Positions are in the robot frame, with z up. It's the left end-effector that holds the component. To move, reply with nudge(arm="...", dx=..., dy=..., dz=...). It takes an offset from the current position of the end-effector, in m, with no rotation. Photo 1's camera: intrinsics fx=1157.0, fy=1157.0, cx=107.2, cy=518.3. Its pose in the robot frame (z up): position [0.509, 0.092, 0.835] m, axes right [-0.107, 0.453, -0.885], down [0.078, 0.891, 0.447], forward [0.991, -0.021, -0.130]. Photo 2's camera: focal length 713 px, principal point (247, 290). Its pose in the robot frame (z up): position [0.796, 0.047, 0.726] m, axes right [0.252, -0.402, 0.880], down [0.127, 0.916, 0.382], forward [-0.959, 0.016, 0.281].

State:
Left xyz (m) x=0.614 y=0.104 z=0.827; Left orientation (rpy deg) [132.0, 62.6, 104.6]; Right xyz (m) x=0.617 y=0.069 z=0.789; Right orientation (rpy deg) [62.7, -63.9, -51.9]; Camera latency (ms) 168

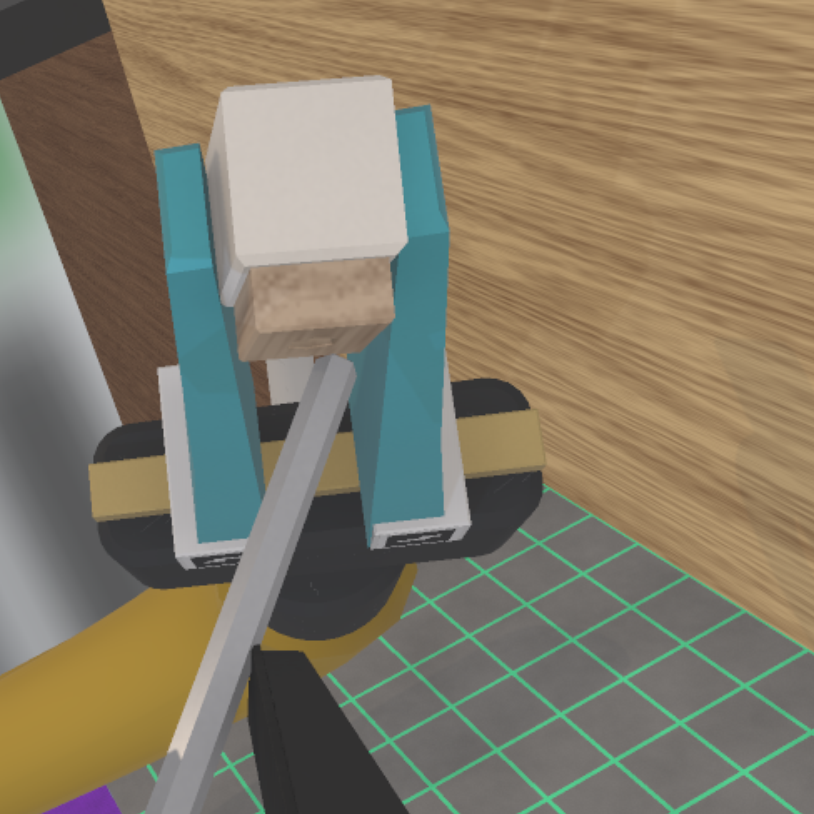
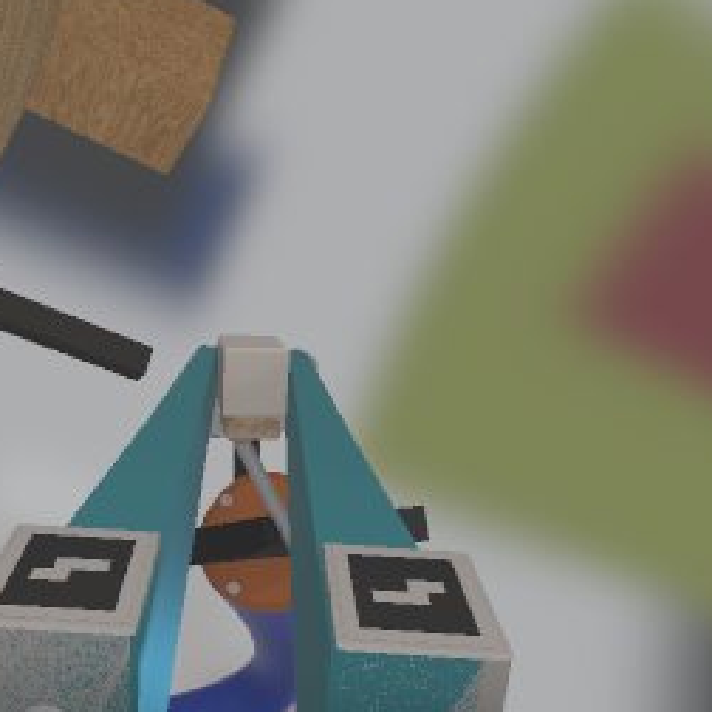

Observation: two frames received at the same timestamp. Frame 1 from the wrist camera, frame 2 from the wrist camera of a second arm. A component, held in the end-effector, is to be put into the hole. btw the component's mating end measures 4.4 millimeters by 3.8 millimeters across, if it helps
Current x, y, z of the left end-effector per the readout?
x=0.614 y=0.104 z=0.827
